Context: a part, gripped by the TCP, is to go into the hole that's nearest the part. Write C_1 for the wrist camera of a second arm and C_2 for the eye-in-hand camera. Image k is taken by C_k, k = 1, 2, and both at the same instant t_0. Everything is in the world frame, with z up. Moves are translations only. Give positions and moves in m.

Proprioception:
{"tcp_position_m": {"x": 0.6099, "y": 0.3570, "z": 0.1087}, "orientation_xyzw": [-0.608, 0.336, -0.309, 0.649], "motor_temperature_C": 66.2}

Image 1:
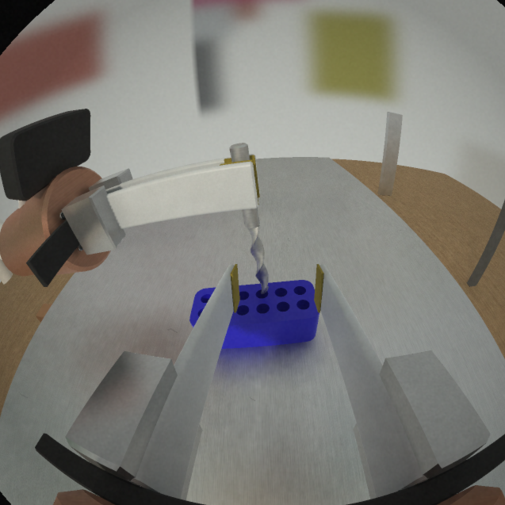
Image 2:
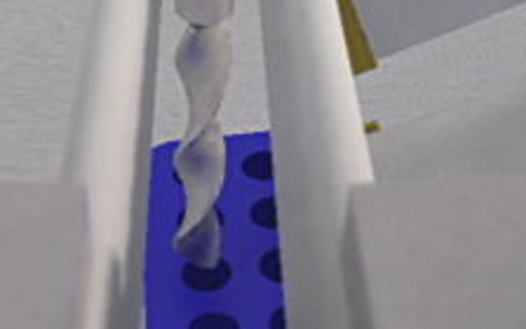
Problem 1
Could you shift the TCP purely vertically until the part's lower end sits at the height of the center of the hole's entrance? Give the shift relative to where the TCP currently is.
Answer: {"x": 0.0000, "y": 0.0000, "z": -0.0022}
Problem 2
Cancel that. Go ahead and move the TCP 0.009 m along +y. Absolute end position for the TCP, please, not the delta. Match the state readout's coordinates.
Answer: {"x": 0.6099, "y": 0.3660, "z": 0.1087}
